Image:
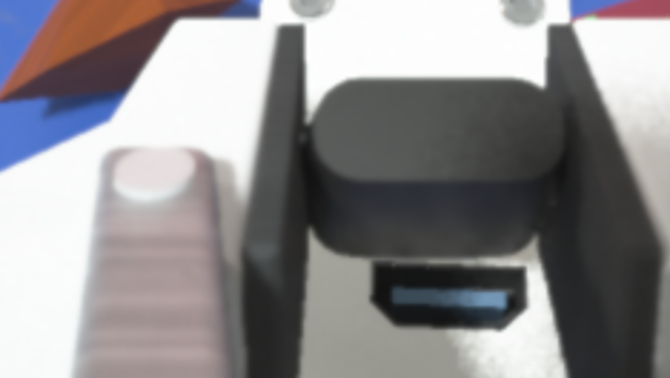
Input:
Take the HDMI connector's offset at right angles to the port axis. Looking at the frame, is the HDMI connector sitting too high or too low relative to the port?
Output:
Too high
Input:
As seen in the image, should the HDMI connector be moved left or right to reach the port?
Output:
Right
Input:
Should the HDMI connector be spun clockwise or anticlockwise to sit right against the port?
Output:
clockwise
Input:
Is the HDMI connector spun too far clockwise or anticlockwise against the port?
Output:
anticlockwise
